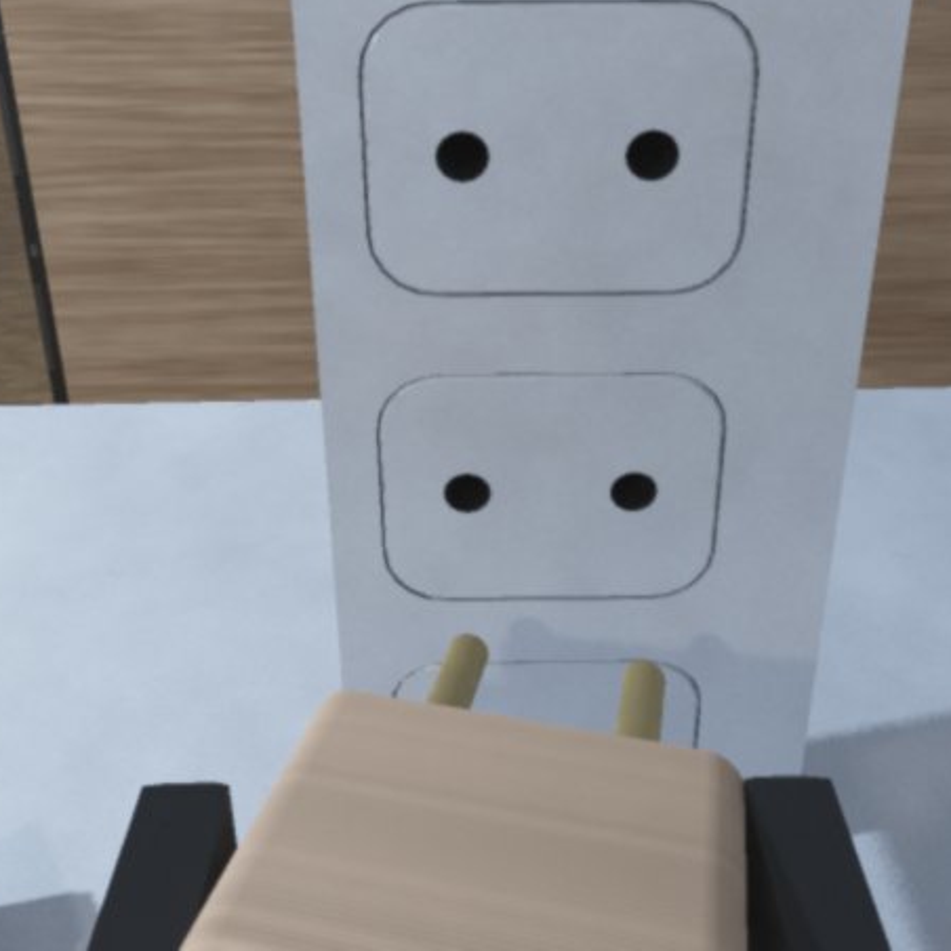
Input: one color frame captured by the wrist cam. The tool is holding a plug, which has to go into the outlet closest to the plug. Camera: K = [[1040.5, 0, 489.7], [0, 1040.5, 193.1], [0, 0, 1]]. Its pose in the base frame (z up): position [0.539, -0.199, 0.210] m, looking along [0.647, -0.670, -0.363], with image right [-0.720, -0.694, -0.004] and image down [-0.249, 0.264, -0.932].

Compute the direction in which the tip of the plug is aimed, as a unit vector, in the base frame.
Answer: [0.51, -0.85, -0.17]
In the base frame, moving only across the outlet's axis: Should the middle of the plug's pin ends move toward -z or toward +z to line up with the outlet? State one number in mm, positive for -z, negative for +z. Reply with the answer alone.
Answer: -12.8
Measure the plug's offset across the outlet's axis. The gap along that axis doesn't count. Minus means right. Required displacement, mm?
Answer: -1.1 mm
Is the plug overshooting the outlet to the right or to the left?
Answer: left
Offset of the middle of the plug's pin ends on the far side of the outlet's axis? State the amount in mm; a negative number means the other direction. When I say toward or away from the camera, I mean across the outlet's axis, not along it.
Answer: 12.7
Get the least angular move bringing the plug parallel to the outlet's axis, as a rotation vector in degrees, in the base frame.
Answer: [-7, -7, 13]
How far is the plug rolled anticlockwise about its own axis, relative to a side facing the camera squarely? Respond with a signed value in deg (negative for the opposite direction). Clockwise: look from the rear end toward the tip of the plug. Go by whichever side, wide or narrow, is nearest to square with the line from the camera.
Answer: 11
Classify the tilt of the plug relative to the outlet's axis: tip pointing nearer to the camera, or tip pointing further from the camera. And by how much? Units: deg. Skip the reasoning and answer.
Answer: 11° further
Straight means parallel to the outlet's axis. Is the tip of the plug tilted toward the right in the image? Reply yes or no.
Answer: yes
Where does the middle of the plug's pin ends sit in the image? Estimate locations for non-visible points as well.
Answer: (556, 662)
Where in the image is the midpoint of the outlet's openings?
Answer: (550, 492)
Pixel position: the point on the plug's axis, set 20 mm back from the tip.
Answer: (519, 801)
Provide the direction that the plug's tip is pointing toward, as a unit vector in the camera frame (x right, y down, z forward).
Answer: [0.22, -0.19, 0.96]
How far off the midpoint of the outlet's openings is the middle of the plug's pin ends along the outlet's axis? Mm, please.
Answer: 12.2 mm
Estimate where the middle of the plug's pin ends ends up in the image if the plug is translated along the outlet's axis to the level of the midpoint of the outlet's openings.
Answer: (549, 581)
